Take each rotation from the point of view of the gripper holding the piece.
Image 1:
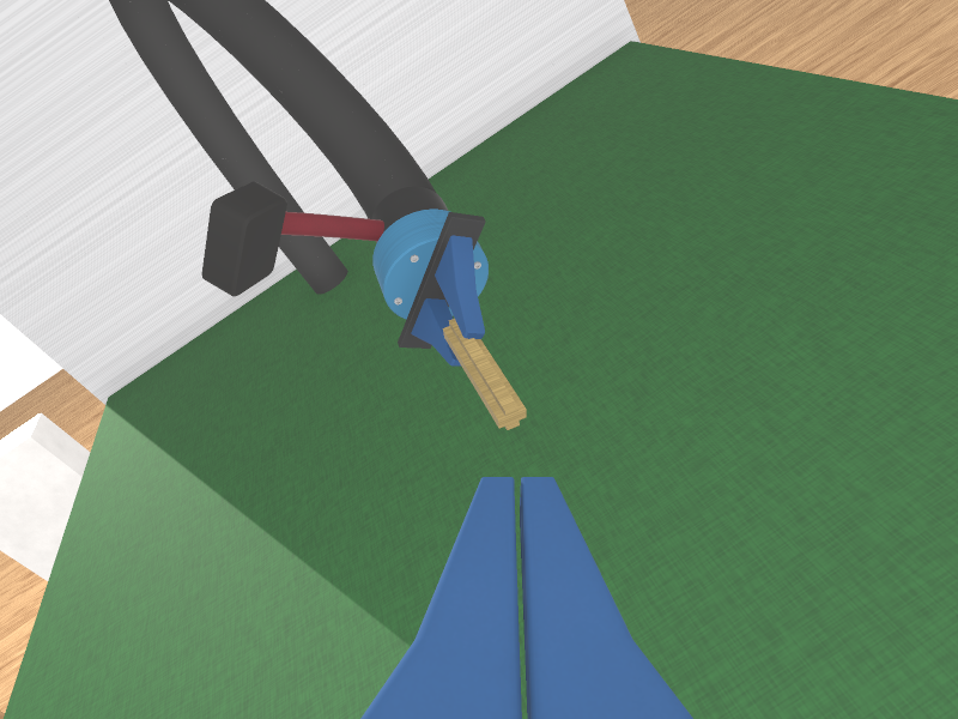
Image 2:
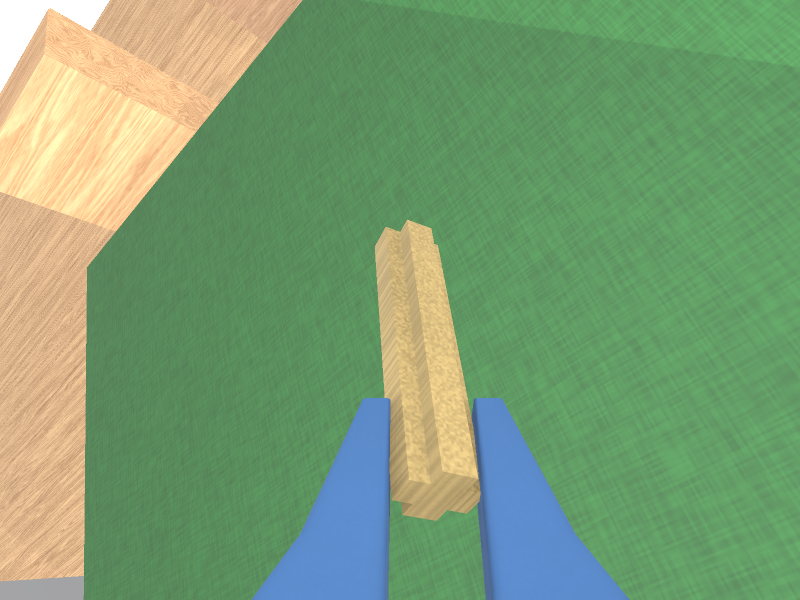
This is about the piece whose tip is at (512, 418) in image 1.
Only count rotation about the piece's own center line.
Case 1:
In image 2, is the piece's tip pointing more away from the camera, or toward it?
away

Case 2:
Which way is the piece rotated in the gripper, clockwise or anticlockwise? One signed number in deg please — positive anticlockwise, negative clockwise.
-26
